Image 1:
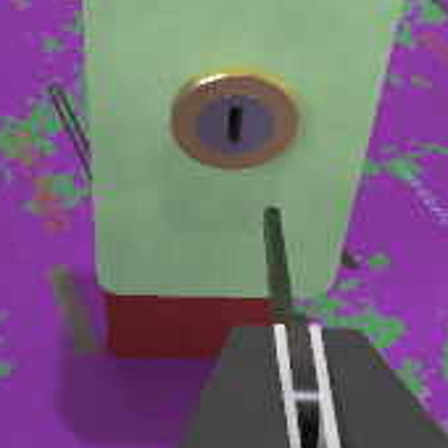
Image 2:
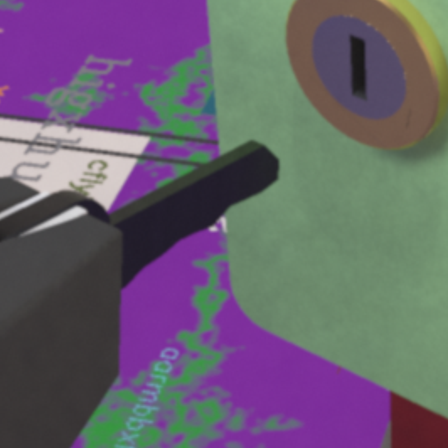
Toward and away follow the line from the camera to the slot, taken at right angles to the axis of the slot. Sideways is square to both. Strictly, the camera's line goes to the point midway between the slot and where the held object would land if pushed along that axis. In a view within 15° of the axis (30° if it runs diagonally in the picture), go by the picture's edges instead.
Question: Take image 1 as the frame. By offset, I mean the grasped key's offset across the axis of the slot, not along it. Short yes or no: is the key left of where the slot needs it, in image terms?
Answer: No
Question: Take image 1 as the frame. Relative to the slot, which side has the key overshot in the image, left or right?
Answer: Right
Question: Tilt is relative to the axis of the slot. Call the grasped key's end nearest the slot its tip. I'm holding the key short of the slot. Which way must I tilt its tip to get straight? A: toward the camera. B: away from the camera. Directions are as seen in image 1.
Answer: A
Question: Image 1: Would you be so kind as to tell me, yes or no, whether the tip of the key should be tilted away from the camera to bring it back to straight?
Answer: No
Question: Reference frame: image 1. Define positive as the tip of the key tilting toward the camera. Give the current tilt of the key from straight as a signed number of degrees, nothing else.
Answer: -9
